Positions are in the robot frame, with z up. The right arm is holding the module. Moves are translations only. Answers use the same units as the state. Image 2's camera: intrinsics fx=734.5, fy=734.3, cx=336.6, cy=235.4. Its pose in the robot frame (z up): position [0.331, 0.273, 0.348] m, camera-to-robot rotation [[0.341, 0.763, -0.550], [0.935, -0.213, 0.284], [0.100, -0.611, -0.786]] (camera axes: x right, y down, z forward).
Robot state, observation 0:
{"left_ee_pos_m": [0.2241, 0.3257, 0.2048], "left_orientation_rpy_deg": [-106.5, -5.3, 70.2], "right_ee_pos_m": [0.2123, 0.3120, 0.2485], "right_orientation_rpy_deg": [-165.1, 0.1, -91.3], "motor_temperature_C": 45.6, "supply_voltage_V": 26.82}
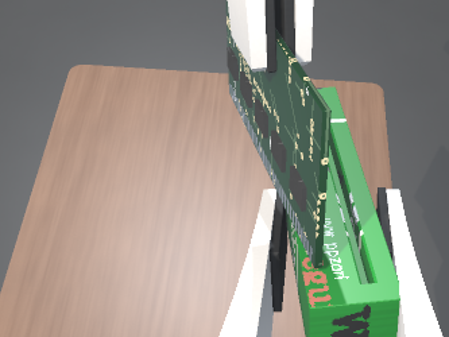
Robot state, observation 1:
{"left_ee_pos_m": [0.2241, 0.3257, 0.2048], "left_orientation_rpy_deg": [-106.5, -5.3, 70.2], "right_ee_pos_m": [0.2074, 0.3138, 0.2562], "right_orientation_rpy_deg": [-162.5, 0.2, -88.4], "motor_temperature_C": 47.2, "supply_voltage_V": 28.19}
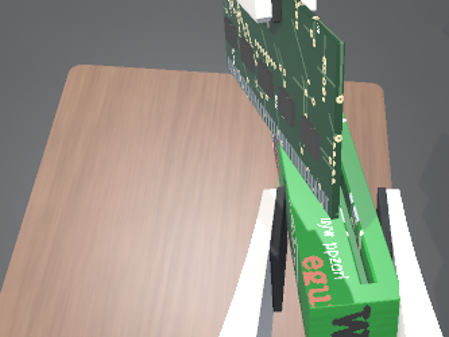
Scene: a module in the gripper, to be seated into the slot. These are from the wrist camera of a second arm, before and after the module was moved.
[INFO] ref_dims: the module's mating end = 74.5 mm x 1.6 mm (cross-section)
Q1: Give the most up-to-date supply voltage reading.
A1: 28.19 V
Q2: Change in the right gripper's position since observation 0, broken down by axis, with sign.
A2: [-0.0049, 0.0018, 0.0077]
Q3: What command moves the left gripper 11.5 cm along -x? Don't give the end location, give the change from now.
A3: [-0.1150, 0.0000, 0.0000]
